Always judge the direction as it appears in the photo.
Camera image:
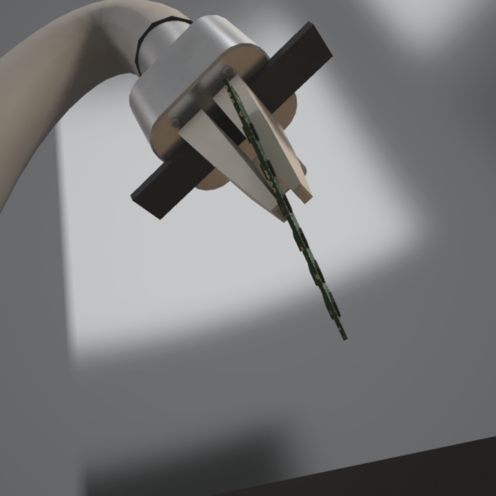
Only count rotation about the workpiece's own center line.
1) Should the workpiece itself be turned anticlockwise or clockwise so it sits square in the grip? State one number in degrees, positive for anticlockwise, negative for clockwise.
17.1
